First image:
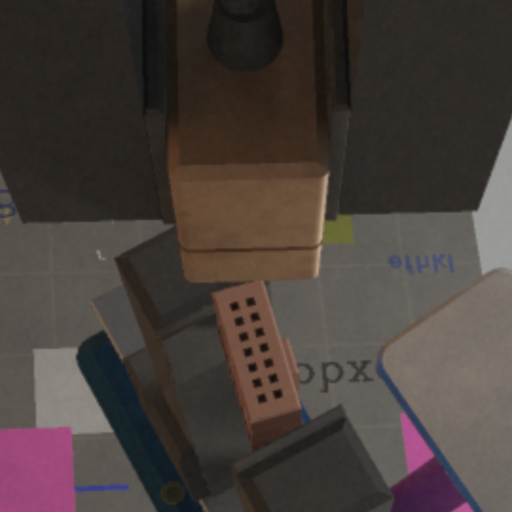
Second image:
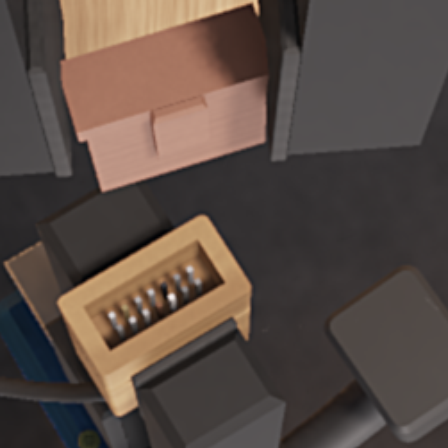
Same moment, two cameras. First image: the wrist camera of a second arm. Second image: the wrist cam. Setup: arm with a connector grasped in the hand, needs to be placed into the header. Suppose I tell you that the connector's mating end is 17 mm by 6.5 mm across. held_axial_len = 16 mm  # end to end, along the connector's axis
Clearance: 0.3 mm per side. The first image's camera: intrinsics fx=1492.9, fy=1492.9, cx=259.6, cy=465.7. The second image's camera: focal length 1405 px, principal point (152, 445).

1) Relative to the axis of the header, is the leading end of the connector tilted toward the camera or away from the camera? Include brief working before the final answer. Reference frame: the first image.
Leading end at (256, 349)
10 mm back along its center line: (258, 370)
If it were straight, that would be at (256, 372)
The difference has a component of 2.2 px away from the camera
At about 7.55 px/mm, that's 2.2 / 7.55 = 0.3 mm
Its back end leans asin(0.3 / 10) = 2° that way, so its leading end points toward the camera
So: Toward
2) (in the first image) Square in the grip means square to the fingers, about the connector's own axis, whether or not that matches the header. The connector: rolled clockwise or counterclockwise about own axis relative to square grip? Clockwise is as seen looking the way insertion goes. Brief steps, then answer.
Across its leading end, its midline runs from (230, 357) to (282, 342)
Square in the fingers, that would run from (232, 362) to (279, 337)
So it's rolled about 13° counterclockwise
So: Counterclockwise
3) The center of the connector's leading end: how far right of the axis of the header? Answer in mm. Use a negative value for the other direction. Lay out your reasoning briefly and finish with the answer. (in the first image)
Leading end at (256, 349), header at (248, 164)
Gap along the axis ≈ 43.7 mm
Pushed straight in, it lands at (253, 213)
Its miss has a component of 3.5 px right
Scale that way ≈ 10.78 px/mm
Offset = 3.5 / 10.78 = 0.3 mm
So: 0.3
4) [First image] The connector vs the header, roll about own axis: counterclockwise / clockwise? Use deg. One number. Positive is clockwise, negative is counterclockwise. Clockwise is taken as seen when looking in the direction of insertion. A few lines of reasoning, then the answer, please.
Across its leading end, its midline runs from (230, 357) to (282, 342)
Matched to the header, that would run from (229, 350) to (283, 348)
So it's rolled about 14° clockwise
So: 14
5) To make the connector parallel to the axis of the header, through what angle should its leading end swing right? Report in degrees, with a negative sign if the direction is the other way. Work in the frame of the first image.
1
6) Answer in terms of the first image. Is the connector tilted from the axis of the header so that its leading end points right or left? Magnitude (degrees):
Left, 1 deg
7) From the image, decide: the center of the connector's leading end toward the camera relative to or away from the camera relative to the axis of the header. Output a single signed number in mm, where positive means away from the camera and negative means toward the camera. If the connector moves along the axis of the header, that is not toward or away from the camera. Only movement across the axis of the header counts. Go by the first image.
-4.8
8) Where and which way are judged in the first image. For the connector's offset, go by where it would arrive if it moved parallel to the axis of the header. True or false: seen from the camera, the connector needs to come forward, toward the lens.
False
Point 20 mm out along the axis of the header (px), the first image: (250, 241)
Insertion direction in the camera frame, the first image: [0.00, -0.21, -0.98]
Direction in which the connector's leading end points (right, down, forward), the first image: [-0.03, -0.18, -0.98]
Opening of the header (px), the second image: (154, 294)
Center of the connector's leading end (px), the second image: (174, 138)
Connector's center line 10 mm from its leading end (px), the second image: (169, 97)
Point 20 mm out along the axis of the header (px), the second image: (145, 241)
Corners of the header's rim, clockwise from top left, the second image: (82, 306), (197, 238), (226, 283), (110, 351)
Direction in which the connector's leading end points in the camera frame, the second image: [0.06, 0.17, 0.98]
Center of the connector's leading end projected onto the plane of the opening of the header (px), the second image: (187, 278)
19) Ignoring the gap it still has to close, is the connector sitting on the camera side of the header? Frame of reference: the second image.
No
